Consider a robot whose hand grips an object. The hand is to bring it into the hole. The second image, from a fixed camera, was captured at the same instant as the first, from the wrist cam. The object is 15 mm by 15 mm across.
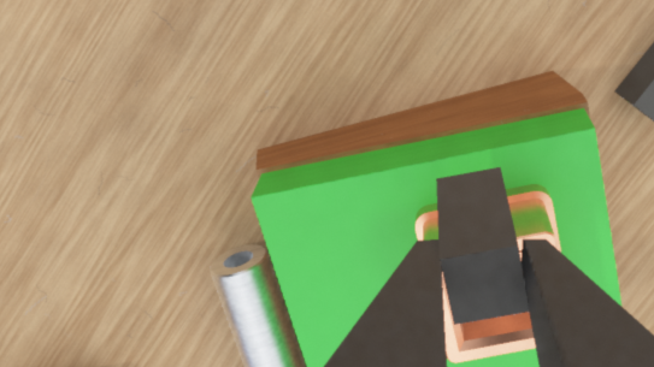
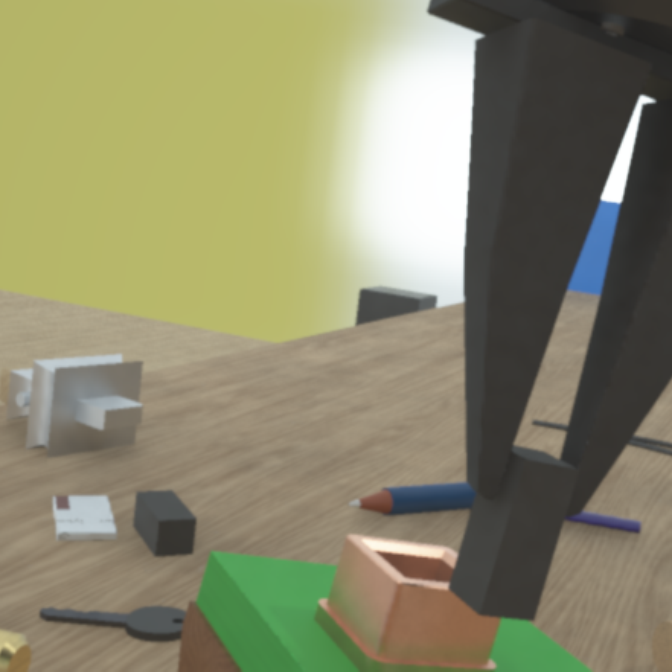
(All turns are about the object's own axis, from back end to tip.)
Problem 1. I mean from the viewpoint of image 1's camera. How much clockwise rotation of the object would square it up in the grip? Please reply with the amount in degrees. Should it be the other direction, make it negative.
+11
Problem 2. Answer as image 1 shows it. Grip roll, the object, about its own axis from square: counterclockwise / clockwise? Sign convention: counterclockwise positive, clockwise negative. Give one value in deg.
+11
